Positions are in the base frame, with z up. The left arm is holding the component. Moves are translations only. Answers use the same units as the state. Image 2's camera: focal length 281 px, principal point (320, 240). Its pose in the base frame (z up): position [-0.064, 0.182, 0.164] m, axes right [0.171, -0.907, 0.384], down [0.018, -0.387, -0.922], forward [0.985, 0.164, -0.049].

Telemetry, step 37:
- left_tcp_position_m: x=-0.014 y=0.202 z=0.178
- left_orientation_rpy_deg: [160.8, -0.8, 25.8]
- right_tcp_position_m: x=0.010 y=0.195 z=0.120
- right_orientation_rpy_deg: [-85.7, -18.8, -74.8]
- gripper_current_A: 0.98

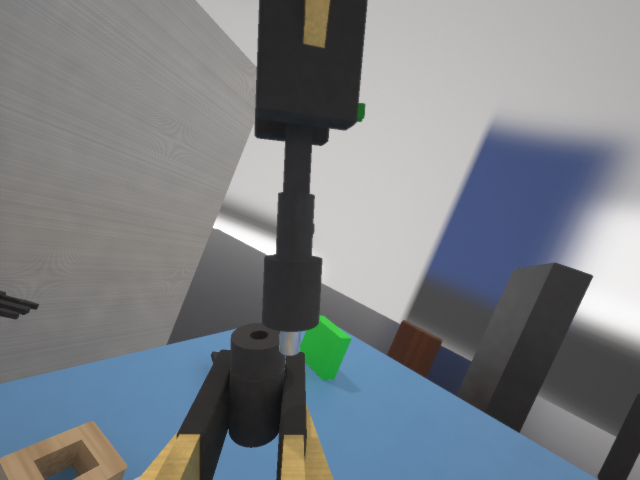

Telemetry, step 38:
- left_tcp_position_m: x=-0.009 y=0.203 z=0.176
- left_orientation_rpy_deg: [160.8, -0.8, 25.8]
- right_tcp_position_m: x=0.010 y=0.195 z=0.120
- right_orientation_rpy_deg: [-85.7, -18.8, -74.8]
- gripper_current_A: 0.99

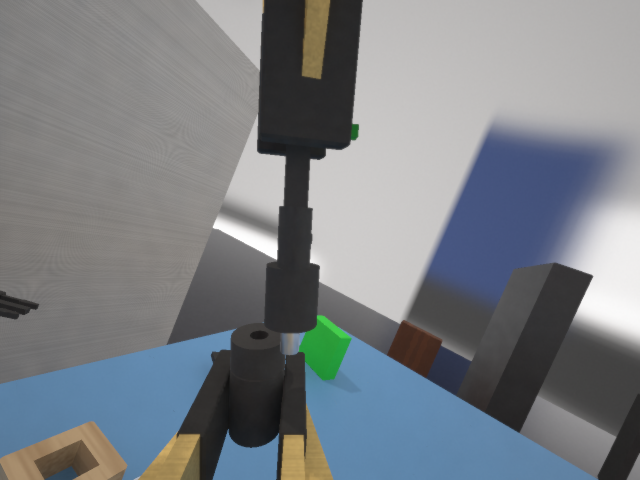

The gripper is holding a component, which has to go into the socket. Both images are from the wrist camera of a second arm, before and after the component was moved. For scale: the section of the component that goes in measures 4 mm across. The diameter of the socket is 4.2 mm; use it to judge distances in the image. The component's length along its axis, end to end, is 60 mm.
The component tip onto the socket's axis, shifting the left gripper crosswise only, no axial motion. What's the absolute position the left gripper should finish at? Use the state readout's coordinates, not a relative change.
x=-0.004 y=0.212 z=0.174
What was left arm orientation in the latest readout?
[160.8, -0.8, 25.8]
